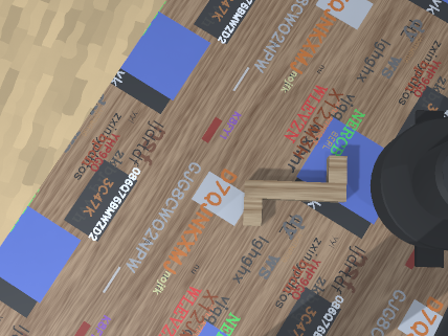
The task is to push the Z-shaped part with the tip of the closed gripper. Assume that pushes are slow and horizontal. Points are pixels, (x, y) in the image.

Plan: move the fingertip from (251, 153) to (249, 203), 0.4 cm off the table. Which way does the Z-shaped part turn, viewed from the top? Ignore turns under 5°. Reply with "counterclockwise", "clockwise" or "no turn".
counterclockwise
